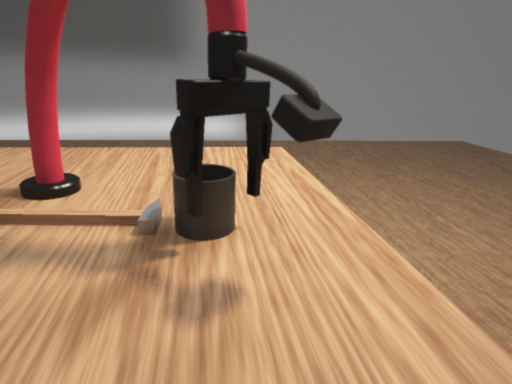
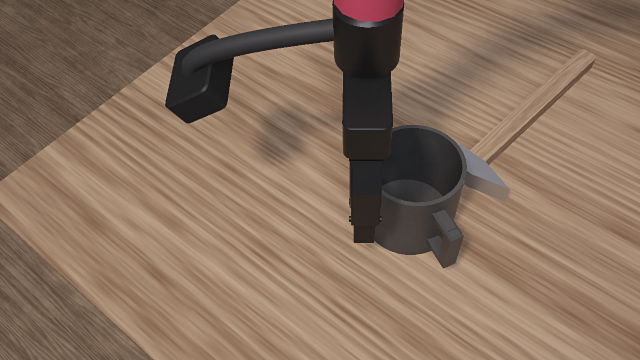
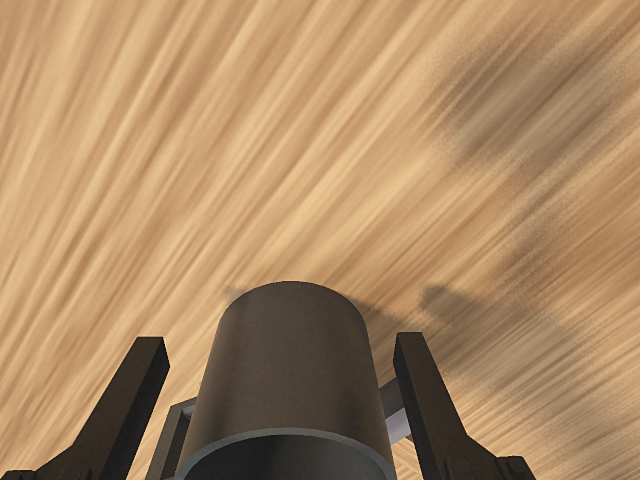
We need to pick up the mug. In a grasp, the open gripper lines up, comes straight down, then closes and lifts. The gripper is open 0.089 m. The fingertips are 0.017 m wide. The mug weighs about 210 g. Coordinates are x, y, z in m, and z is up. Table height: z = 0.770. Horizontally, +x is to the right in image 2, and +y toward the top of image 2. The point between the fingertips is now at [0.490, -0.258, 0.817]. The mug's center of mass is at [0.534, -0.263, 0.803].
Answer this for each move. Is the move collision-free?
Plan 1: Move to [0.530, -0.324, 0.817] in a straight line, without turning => No.
